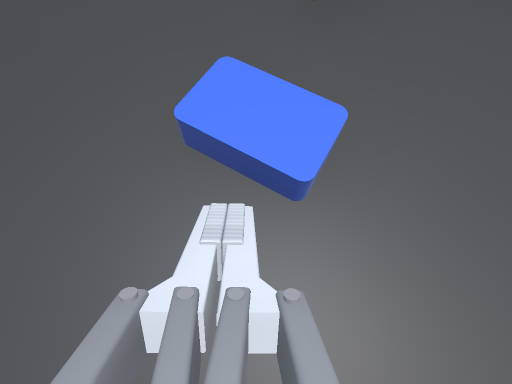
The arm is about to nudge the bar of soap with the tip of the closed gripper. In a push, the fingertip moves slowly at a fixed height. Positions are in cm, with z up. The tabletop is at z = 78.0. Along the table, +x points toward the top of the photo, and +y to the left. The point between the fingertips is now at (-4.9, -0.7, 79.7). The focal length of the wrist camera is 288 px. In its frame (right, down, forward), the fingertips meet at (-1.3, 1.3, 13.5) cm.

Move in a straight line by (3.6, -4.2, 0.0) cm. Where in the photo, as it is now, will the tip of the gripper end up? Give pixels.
(310, 156)

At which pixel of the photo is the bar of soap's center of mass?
(260, 126)

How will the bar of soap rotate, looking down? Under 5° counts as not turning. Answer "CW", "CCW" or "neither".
CCW

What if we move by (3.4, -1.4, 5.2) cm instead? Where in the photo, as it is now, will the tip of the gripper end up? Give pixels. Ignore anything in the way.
(262, 80)
